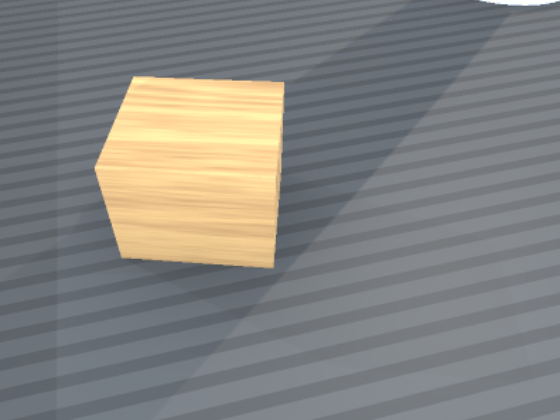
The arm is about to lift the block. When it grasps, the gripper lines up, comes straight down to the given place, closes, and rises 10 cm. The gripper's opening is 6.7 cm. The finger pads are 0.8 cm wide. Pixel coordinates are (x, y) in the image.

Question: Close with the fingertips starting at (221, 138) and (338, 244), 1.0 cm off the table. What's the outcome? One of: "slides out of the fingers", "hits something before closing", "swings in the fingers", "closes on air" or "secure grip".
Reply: slides out of the fingers
